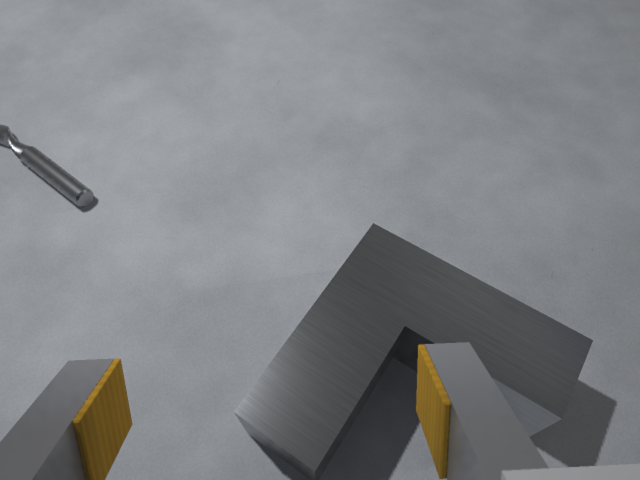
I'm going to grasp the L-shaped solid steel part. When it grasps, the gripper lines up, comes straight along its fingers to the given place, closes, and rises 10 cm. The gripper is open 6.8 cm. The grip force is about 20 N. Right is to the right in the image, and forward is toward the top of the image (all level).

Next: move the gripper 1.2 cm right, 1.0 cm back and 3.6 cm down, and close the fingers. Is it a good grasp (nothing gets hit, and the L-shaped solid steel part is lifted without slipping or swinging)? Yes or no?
No

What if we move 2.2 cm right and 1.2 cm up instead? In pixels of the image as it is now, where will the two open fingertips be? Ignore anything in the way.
(213, 376) and (529, 361)

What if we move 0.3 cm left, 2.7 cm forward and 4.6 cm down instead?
(181, 348) and (379, 339)

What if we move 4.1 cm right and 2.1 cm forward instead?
(303, 307) and (566, 296)

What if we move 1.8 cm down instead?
(149, 409) and (406, 397)

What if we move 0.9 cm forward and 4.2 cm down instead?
(177, 399) and (392, 389)

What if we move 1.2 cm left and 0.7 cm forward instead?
(85, 361) and (365, 349)
